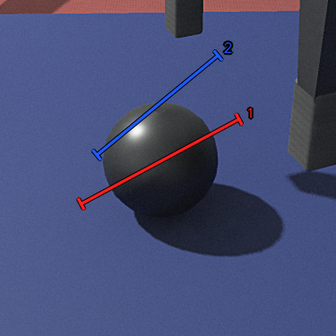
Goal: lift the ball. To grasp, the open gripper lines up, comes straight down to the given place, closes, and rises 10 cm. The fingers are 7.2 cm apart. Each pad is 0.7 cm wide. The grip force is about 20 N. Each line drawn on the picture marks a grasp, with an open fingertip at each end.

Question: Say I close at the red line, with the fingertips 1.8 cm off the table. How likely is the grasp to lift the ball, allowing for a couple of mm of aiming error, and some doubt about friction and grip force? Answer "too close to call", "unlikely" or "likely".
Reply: likely
